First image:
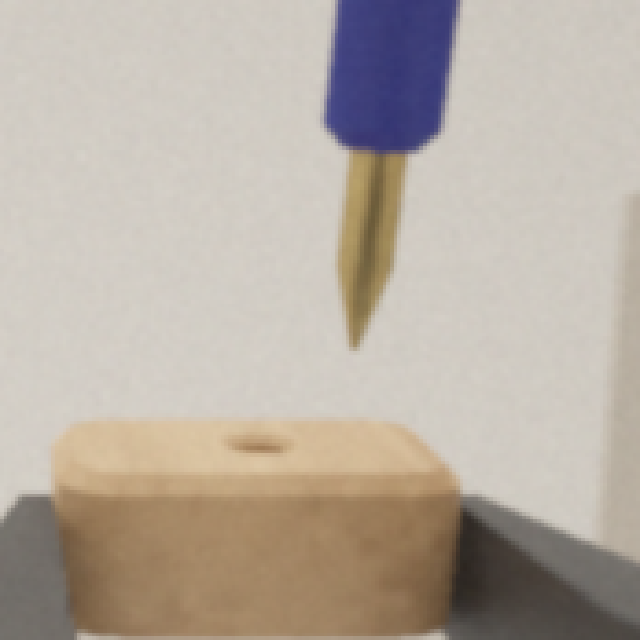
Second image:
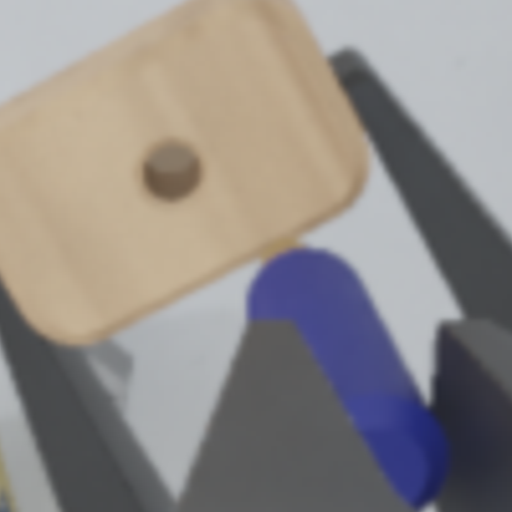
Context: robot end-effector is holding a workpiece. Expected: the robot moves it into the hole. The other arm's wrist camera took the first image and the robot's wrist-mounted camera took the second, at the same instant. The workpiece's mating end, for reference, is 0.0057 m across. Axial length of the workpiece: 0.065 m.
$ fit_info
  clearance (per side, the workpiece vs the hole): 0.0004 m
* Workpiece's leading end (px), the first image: (354, 351)
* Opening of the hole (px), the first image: (259, 443)
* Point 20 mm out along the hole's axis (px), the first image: (270, 259)
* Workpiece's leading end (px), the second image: (278, 242)
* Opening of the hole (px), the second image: (172, 175)
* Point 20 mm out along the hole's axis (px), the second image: (176, 224)
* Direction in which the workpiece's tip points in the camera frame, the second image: [0.01, -0.36, 0.93]
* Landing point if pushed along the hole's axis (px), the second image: (271, 212)
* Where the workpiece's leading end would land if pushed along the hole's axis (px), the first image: (345, 465)
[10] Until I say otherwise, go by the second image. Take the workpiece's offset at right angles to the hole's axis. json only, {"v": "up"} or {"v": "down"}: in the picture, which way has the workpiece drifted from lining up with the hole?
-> {"v": "down"}
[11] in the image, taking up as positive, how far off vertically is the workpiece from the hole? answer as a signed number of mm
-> -4.0 mm
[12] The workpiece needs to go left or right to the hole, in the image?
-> Left
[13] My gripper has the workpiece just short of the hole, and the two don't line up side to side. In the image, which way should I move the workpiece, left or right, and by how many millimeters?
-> Left, 10.9 mm
